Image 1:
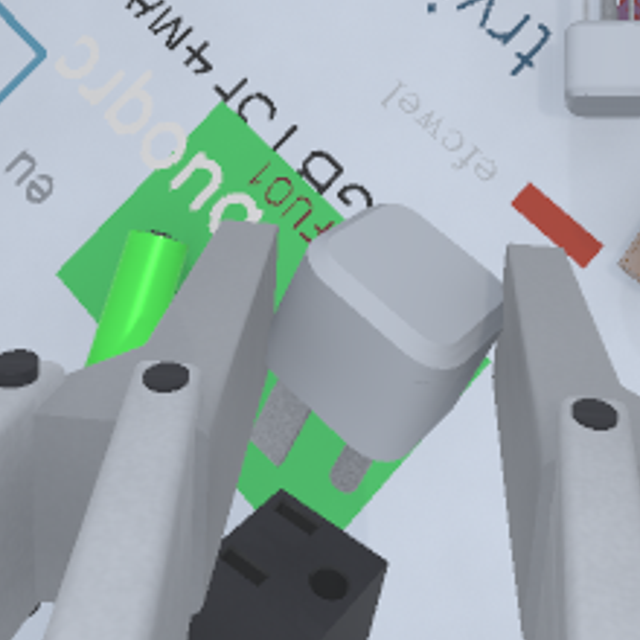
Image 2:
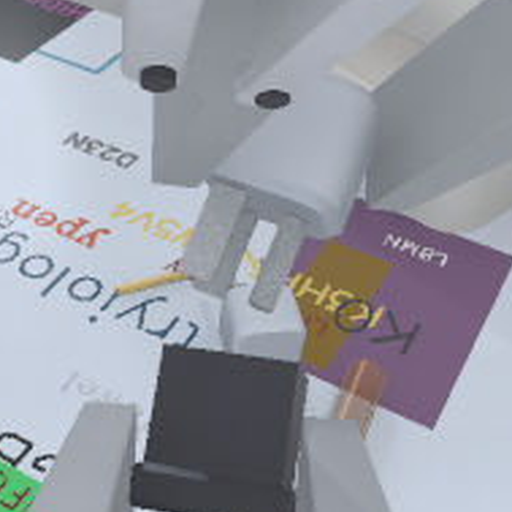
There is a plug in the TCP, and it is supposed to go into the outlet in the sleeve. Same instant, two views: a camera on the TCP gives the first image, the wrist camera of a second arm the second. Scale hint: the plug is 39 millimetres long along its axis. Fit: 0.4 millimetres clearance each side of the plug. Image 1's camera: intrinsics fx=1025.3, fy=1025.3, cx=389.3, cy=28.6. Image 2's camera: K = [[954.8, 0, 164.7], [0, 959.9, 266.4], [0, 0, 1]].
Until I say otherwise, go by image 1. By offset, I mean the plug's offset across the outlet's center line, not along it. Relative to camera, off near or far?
Far

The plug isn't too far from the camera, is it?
Yes, it is.

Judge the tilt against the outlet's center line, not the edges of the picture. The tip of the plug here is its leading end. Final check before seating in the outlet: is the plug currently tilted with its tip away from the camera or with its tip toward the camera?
It is tilted with its tip 7.1° away from the camera.

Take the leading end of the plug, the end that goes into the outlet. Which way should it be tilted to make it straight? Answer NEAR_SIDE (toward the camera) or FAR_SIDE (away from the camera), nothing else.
NEAR_SIDE

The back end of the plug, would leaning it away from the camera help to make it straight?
Yes

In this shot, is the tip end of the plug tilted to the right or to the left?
It's tilted to the left.

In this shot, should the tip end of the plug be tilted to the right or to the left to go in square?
It should be tilted to the right.
